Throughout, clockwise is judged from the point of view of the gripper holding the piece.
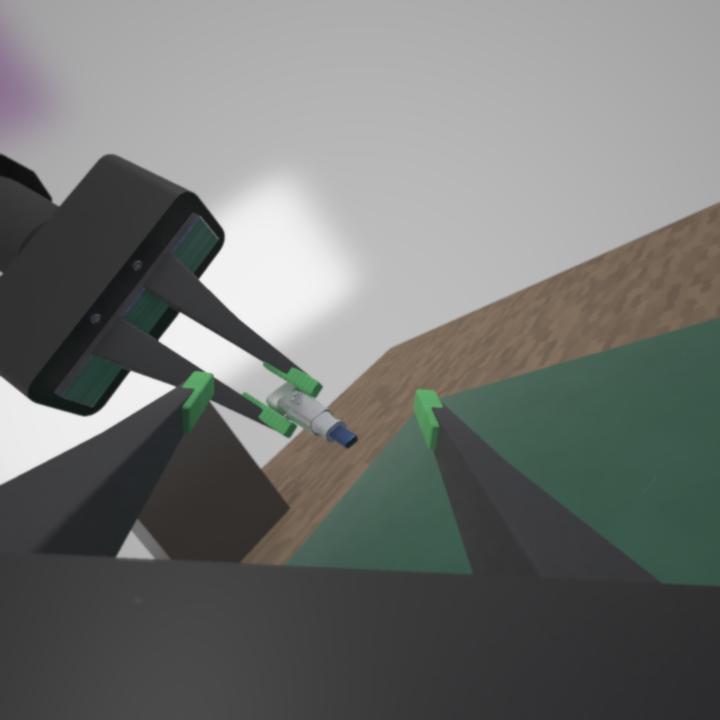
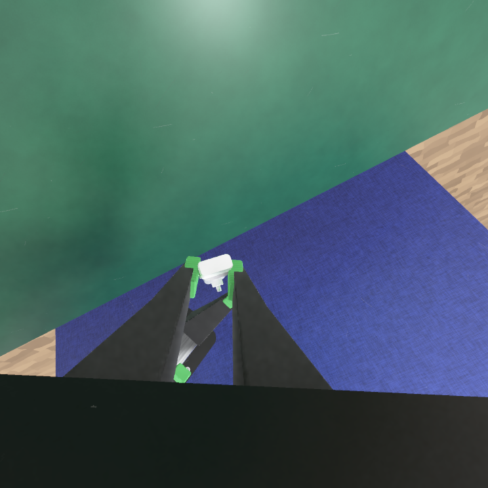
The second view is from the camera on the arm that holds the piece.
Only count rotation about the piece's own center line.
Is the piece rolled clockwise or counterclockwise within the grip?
Counterclockwise
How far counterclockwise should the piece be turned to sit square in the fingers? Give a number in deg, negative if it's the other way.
-22
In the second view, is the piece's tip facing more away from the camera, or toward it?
Away
